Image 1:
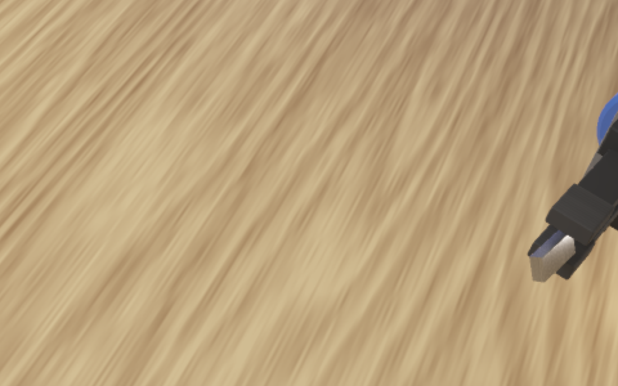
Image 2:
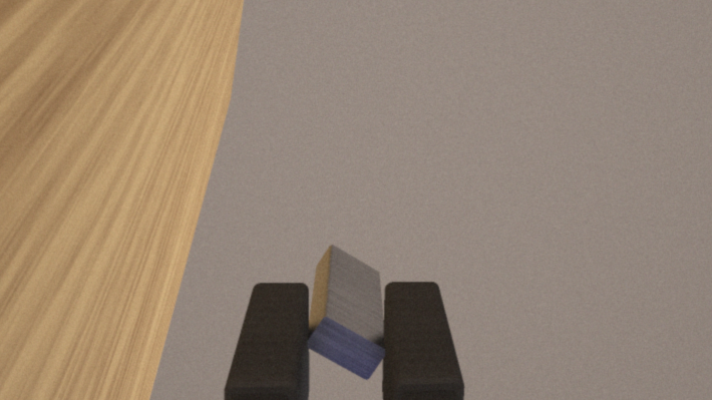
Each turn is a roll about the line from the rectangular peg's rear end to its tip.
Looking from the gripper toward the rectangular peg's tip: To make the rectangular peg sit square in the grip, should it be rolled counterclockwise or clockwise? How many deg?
32 degrees counterclockwise
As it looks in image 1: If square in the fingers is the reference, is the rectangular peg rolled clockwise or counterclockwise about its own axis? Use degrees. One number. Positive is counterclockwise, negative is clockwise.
+32
